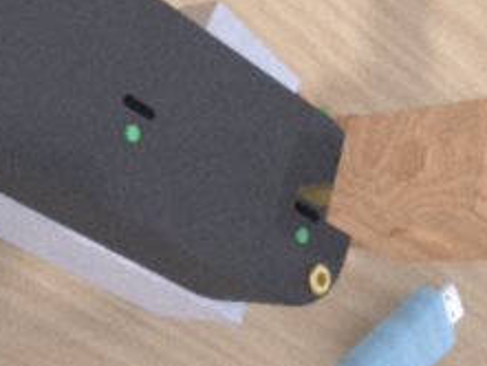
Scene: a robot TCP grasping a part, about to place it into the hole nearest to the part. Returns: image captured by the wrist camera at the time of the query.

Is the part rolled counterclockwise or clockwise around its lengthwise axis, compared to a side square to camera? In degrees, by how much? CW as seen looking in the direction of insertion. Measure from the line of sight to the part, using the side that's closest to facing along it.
Clockwise, 27°
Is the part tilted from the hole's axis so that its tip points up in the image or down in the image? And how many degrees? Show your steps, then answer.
Tip at [308, 196]
20 mm back along its center line: [423, 186]
If it were straight, that would be at [427, 196]
The difference has a component of 9.8 px up in the image
At about 7.83 px/mm, that's 9.8 / 7.83 = 1.3 mm
Its back end leans asin(1.3 / 20) = 4° that way, so its tip points down in the image
Answer: Down, 4°
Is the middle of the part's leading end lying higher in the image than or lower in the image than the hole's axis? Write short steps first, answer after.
Tip at [308, 196], hole at [307, 211]
Gap along the axis ≈ 3.0 mm
Pushed straight in, it lands at [293, 196]
Its miss has a component of 15.1 px up in the image
Scale that way ≈ 7.04 px/mm
Offset = 15.1 / 7.04 = 2.1 mm
Answer: Higher
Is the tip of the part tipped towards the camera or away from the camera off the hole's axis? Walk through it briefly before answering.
If it were straight, the part would be seen about 49° from end-on
It's seen about 47° from end-on
Its back end leans 49 - 47 = 2° towards the camera, so its tip points away from the camera
Answer: Away
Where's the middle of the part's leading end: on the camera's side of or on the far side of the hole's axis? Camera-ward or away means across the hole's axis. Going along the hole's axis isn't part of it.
Camera's side
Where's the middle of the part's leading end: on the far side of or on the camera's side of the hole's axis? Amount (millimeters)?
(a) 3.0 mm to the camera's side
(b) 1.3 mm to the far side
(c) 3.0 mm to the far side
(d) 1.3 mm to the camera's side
a
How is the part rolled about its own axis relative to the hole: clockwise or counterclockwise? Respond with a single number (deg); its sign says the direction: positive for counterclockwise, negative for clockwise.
-1
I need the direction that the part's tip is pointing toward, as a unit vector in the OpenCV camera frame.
[-0.63, 0.12, 0.77]
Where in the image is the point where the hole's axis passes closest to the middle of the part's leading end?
[322, 212]
